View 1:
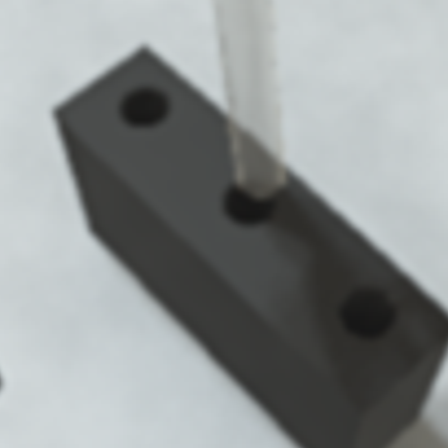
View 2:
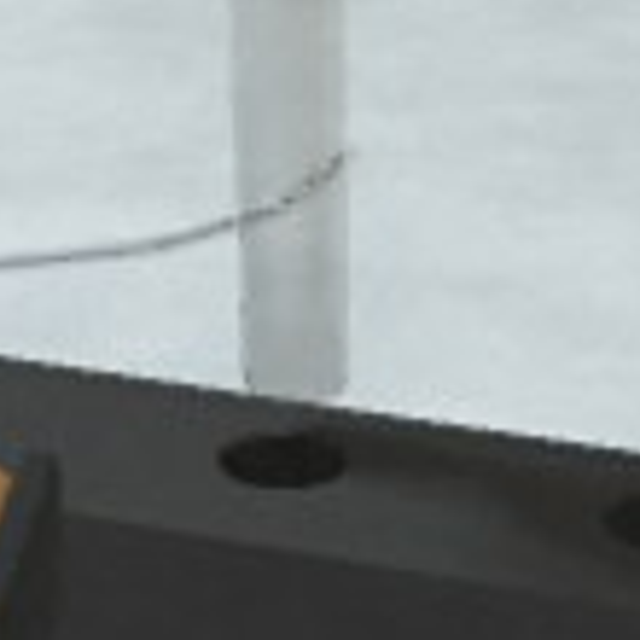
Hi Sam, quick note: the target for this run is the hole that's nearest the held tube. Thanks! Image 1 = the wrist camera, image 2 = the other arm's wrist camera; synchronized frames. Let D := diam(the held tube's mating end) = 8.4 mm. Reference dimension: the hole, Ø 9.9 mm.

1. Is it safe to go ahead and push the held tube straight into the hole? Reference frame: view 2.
No. Swing the held tube's top 2 degrees to the right, pivoting on its lower end. Move the held tube 1.0 mm to the left and 2.5 mm toward the viewer. Then guide it straight in.
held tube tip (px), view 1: x=261, y=179
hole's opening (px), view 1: x=249, y=202
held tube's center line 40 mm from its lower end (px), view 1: x=246, y=33
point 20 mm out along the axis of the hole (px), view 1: x=248, y=139
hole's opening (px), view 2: x=282, y=458
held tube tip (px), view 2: x=297, y=384
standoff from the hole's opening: 5.2 mm
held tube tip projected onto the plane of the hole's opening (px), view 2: x=296, y=444
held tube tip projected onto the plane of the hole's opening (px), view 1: x=261, y=194
